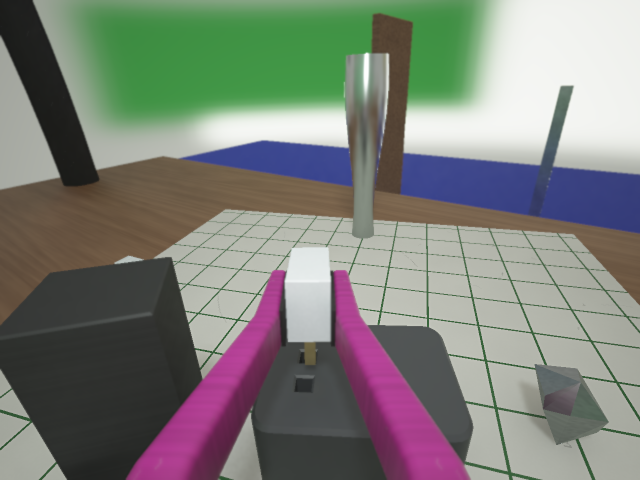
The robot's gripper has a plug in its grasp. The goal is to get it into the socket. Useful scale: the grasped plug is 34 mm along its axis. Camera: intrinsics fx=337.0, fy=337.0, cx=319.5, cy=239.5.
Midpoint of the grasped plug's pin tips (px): [310, 349]
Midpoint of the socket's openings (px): [305, 369]
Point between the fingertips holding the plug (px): [309, 287]
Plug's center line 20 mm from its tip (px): [309, 300]
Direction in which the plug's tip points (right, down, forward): [0.01, 0.93, 0.36]
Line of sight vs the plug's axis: 51°
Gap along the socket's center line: 3.5 mm
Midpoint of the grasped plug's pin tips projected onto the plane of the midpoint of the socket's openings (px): [311, 356]

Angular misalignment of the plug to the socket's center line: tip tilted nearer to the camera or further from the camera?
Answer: Nearer

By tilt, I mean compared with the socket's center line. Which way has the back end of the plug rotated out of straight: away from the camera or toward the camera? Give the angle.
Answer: Away from the camera, 4°

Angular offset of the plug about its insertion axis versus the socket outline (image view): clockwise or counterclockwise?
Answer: counterclockwise

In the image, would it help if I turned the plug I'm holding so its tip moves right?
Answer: Yes

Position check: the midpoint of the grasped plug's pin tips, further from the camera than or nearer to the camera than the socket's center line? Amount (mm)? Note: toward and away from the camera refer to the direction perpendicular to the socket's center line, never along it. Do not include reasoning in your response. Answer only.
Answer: 5.5 mm further

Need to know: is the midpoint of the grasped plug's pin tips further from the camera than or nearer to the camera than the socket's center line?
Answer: Further

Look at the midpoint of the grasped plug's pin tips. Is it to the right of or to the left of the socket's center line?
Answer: Right

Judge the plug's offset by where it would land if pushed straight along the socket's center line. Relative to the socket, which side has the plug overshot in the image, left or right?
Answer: Right

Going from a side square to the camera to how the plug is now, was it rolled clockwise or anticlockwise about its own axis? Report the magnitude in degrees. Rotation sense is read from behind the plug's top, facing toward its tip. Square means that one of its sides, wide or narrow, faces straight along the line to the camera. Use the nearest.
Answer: 2° clockwise
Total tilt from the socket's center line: 5°
